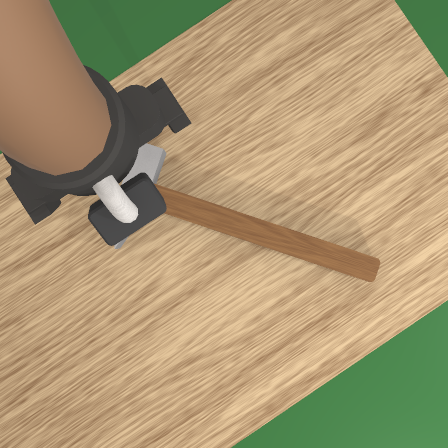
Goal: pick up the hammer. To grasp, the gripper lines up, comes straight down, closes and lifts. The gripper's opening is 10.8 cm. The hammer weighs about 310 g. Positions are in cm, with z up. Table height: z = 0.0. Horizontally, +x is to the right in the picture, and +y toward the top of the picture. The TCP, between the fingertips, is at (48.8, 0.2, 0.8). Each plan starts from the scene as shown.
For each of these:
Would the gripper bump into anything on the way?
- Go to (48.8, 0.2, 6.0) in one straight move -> No
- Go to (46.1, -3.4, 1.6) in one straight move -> Yes
